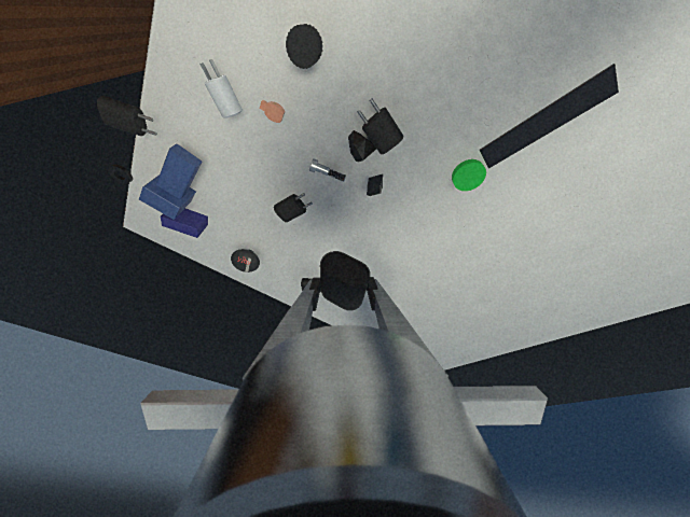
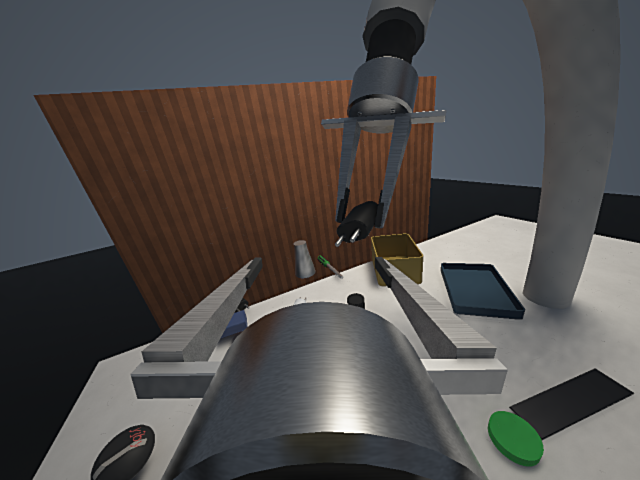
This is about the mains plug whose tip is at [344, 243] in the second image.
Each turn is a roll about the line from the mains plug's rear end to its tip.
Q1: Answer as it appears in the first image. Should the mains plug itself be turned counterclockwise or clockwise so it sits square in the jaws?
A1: Counterclockwise

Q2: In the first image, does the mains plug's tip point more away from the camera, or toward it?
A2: Away

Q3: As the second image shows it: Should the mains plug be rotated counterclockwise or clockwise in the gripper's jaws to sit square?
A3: Clockwise

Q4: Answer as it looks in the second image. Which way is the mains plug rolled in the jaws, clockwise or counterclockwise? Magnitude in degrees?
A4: Counterclockwise, 30.1 deg

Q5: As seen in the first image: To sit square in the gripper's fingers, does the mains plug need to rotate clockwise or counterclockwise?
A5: Counterclockwise
